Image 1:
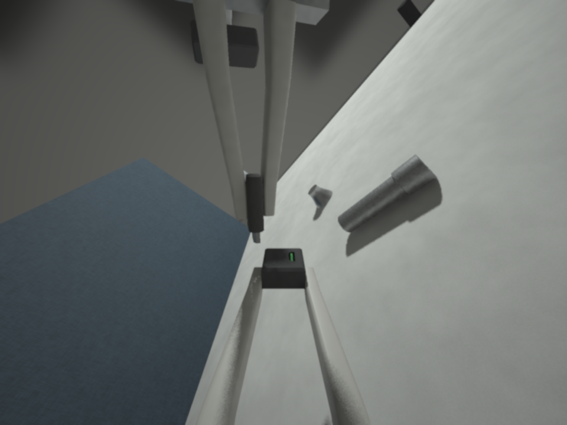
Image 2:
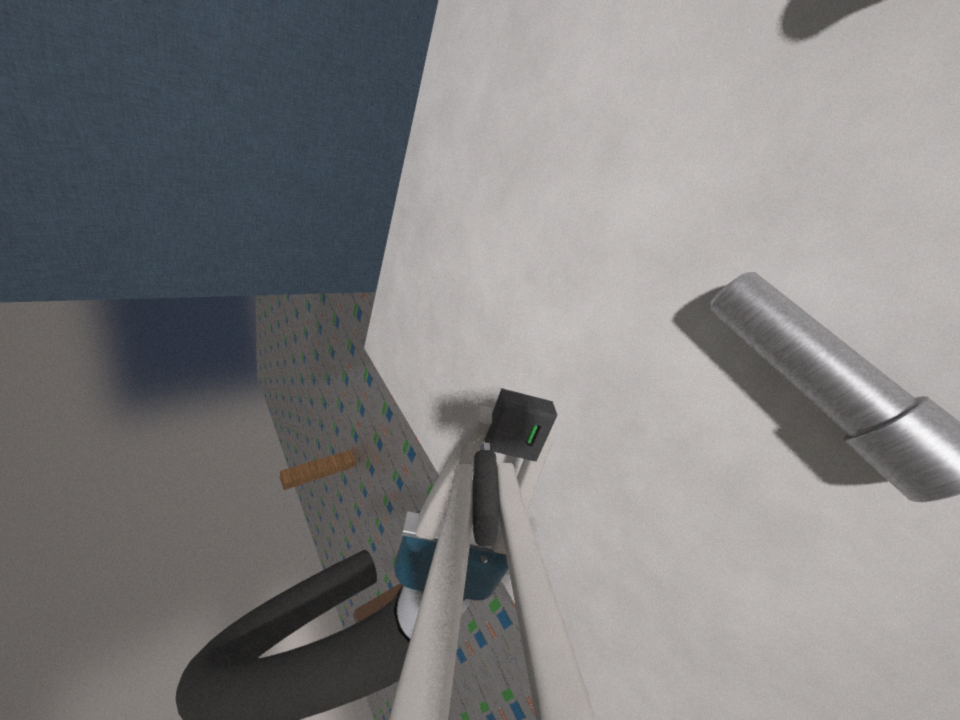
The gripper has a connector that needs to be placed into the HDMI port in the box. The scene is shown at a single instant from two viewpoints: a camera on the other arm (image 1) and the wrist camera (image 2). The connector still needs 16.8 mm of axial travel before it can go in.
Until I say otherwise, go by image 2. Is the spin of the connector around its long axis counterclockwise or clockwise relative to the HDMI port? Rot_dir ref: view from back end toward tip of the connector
Counterclockwise
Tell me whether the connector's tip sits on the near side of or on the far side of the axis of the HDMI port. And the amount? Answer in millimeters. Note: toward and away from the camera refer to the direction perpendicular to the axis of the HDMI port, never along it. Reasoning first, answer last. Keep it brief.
Image 2: tip at (484, 453), HDMI port at (532, 435)
Image 1: tip at (256, 239), HDMI port at (291, 256)
Let g be the gap along the axis, d the offset away from image 2's camera, and s the offset to the right in image 2
s ≈ -26.0 mm
In image 2 it looks 4.0 mm out along the axis: 0.61 g + 0.79 d + 0.08 s = 4.0
In image 1 it looks 11.2 mm out along the axis: 0.87 g - 0.43 d + 0.22 s = 11.2
Solving: g = 16.8 mm, d = -5.3 mm
=> Near side, 5.3 mm
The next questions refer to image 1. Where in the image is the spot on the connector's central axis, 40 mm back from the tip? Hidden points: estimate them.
(253, 183)
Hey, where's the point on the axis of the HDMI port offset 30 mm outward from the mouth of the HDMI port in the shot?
(292, 219)
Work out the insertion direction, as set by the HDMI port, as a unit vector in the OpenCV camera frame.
[0.00, 0.95, 0.30]
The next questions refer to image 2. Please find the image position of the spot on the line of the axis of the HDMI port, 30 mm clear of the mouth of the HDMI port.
(541, 474)
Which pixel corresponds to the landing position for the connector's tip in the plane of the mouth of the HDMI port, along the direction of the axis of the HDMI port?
(483, 433)
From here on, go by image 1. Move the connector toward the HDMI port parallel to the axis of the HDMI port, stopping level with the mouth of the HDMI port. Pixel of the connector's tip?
(256, 260)
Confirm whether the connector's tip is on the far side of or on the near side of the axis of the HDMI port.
Near side
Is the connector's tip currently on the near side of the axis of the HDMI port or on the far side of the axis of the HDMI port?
Near side
